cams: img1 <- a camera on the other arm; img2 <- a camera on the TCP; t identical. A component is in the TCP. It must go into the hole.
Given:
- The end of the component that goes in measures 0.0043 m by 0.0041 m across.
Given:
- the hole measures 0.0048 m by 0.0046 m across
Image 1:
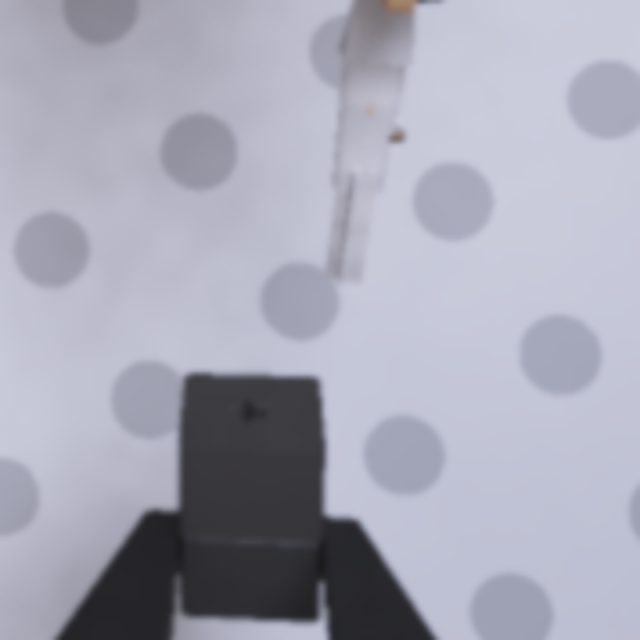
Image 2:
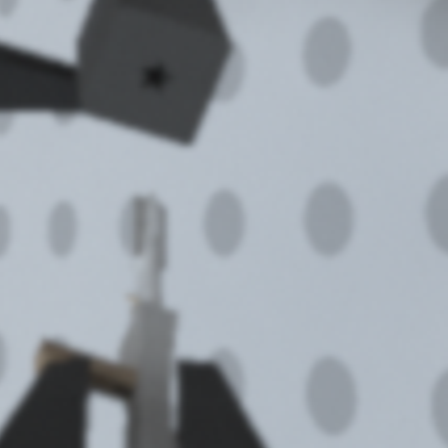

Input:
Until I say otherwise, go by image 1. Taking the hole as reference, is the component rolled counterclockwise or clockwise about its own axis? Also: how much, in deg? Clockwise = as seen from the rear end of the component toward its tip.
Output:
Unclear from this view: somewhere between 24.0 deg clockwise and 8.0 deg counterclockwise. I'd look again from closer, or from another side.
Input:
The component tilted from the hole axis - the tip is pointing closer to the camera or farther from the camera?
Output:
Farther
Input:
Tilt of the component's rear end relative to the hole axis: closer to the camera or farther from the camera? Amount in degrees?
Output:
3.3 deg closer
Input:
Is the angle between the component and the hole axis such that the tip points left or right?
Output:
Left
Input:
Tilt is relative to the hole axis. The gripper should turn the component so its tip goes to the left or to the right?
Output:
So the tip goes to the right.
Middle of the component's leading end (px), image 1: x=344, y=277
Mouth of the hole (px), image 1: x=251, y=410
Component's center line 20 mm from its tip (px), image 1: x=367, y=114
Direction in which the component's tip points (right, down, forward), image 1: [-0.05, 0.91, 0.42]
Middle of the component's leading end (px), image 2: x=148, y=204
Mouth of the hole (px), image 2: x=156, y=77
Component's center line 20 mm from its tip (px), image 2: x=148, y=296
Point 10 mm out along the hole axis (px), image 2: x=164, y=108
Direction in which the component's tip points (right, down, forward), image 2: [0.10, -0.35, 0.93]
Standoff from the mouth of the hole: 0.0172 m
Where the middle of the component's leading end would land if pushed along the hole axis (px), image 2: x=137, y=145
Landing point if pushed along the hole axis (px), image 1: x=339, y=409
